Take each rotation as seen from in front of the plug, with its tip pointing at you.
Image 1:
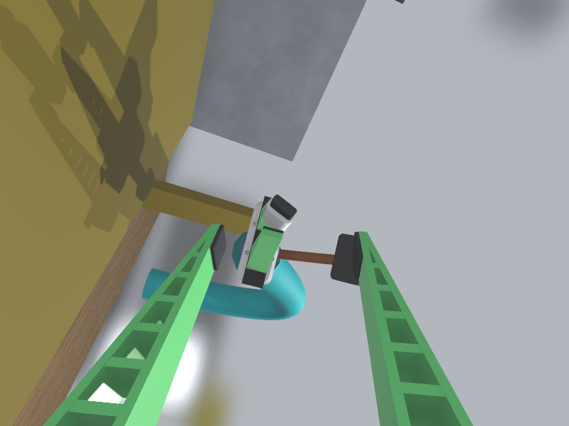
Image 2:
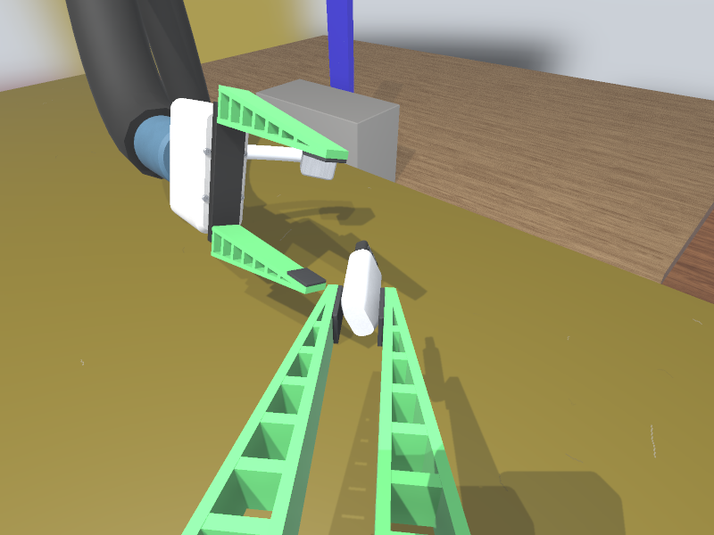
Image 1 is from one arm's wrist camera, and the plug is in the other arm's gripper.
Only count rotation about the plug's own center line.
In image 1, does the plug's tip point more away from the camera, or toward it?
Toward
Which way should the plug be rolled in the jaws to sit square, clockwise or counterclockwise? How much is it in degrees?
24.3° counterclockwise
